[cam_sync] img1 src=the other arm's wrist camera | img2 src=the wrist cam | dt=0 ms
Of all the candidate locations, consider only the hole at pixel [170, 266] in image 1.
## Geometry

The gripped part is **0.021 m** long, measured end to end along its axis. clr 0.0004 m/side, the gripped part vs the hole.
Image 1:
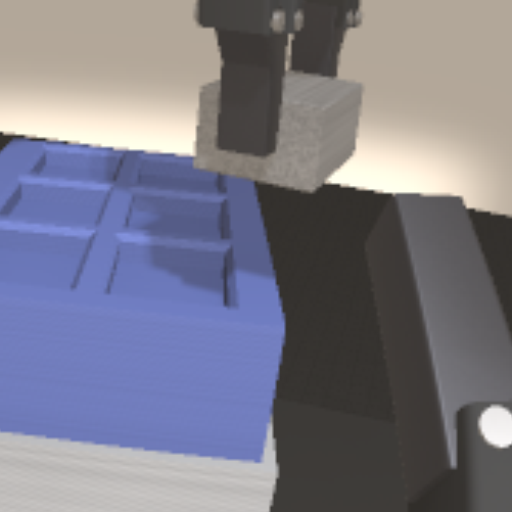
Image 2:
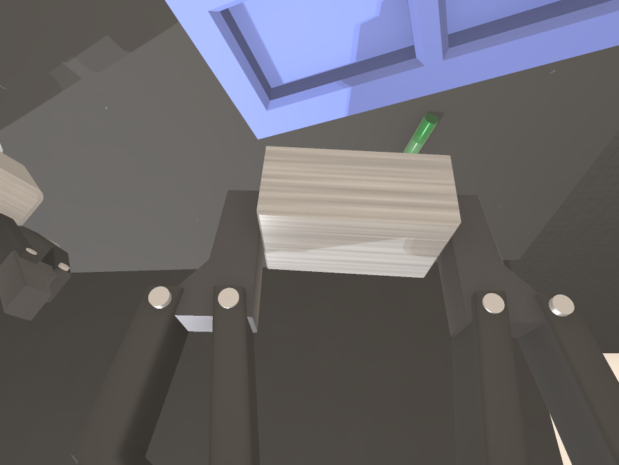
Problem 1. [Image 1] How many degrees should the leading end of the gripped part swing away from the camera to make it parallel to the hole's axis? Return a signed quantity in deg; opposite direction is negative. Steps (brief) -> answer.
If it were straight, the gripped part would be seen about 78° from end-on
It's seen about 76° from end-on
Its rear end leans 78 - 76 = 2° nearer to the camera, so its leading end points further from the camera
So: -2
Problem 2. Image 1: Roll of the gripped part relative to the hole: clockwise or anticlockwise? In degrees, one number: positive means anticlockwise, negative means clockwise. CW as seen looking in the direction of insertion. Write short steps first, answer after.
Across its leading end, its midline runs from (226, 151) to (333, 173)
Matched to the hole, that would run from (223, 156) to (334, 168)
So it's rolled about 21° clockwise
So: -21
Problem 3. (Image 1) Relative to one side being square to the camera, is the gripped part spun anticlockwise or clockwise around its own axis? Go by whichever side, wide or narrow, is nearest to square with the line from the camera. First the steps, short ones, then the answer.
Across its leading end, its midline runs from (226, 151) to (333, 173)
Square to the camera, that would run from (223, 154) to (334, 169)
So it's rolled about 15° clockwise
So: clockwise
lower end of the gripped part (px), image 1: (279, 162)
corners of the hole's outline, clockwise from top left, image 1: (120, 234), (225, 246), (230, 304), (104, 290)
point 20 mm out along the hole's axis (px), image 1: (177, 195)
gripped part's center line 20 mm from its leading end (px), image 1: (288, 87)
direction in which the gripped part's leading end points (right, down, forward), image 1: [-0.04, 0.92, 0.38]
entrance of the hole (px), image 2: (322, 39)
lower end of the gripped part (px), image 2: (351, 185)
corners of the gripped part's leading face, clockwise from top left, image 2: (268, 146), (446, 155), (417, 217), (275, 209)
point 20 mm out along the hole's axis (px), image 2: (322, 88)
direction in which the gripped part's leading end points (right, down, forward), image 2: [0.06, -0.86, 0.50]
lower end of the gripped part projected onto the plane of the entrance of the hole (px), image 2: (348, 108)
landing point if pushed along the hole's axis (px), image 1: (264, 276)
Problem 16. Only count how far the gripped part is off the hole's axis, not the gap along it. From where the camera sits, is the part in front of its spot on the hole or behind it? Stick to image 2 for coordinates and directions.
behind
